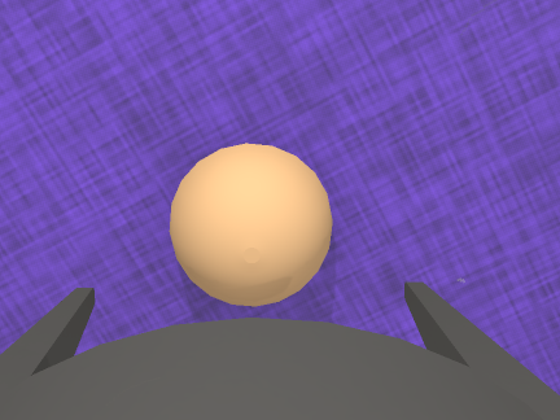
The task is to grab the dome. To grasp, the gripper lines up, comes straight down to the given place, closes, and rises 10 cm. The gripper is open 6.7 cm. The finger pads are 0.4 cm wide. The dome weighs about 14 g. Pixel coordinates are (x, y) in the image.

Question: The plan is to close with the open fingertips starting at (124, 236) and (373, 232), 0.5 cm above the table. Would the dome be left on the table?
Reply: No
